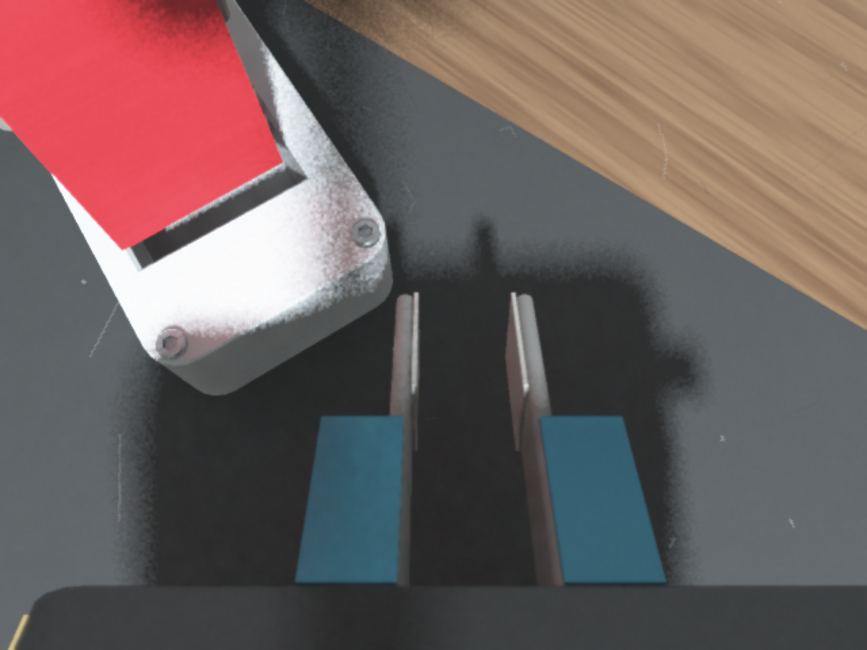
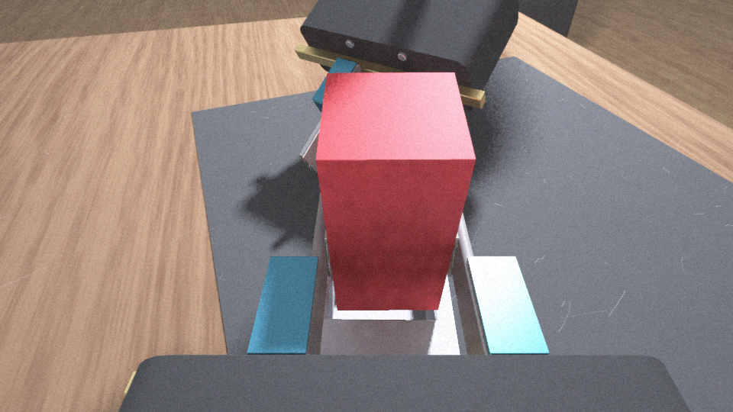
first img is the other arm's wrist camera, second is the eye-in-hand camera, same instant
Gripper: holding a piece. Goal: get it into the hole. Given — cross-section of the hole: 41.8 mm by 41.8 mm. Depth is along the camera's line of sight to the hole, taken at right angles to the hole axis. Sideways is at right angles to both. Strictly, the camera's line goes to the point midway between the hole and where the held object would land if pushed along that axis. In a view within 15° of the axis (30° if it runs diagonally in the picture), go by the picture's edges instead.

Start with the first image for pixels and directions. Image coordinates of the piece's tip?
[168, 147]
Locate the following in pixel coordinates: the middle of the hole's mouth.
[183, 151]
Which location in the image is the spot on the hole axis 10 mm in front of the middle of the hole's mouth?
[168, 126]
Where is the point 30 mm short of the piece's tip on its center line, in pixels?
[102, 43]
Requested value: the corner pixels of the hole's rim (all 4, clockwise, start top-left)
[63, 127], [222, 47], [307, 175], [140, 266]
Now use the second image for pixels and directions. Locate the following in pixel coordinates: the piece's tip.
[386, 267]
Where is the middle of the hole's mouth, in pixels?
[380, 275]
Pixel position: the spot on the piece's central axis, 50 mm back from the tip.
[389, 183]
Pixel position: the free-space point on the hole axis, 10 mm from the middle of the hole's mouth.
[380, 259]
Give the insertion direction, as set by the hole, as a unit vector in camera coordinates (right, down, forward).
[0.00, 0.76, 0.66]
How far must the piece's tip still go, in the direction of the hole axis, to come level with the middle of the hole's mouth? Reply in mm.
4 mm
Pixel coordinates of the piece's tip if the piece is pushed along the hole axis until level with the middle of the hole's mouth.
[386, 274]
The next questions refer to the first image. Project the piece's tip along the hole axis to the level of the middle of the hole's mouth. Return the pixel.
[175, 157]
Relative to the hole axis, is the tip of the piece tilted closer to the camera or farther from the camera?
Closer
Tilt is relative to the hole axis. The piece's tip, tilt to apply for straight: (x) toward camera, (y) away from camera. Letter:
y
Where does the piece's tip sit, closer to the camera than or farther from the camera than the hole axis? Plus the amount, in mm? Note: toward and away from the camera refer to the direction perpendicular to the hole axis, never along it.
0 mm
